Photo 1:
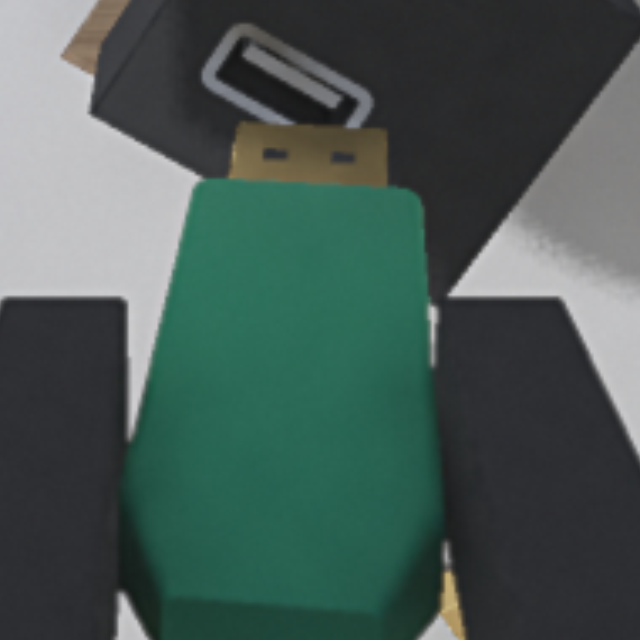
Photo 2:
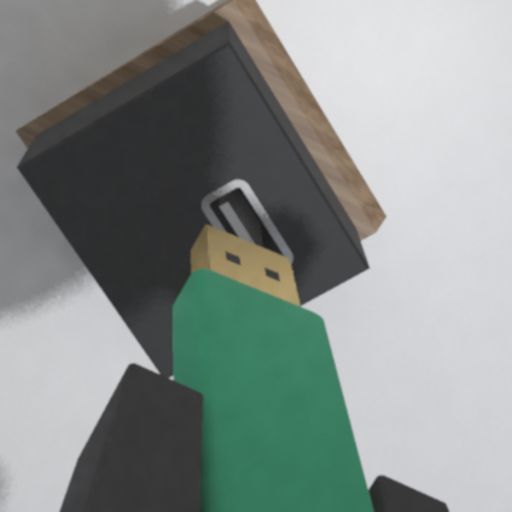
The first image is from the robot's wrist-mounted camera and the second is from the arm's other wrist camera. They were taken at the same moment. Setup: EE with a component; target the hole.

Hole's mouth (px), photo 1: (287, 89)
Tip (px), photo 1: (311, 150)
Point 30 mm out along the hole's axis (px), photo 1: (309, 306)
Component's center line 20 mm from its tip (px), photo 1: (300, 284)
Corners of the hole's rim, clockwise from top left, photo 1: (242, 32), (362, 101), (331, 144), (212, 76)
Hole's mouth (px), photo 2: (247, 231)
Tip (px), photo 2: (240, 254)
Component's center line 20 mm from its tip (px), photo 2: (255, 360)
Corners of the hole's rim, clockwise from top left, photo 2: (207, 203), (239, 185), (286, 259), (255, 276)
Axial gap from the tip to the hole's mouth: 9.3 mm
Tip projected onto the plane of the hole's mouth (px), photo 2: (238, 224)
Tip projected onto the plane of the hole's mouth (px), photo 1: (304, 93)
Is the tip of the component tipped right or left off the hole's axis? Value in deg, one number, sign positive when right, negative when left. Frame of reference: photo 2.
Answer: -3
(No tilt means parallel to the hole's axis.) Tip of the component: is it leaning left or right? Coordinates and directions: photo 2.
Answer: Left.
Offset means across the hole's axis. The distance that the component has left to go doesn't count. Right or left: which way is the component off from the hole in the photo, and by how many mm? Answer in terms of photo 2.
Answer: Left, 1.1 mm
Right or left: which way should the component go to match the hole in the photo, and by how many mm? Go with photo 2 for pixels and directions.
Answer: Right, 1.1 mm
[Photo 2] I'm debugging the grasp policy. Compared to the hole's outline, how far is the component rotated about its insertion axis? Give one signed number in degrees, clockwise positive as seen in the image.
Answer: -32°
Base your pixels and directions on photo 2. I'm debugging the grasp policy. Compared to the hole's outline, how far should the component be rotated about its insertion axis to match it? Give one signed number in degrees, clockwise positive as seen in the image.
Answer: 32°
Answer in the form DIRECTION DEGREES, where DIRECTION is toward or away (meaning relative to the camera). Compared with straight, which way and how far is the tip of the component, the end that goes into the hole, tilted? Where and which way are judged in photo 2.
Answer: toward 7
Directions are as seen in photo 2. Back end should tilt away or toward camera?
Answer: toward
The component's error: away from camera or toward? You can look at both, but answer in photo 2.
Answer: Toward the camera.
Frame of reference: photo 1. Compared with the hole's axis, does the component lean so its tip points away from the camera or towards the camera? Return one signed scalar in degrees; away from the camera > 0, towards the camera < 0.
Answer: 5
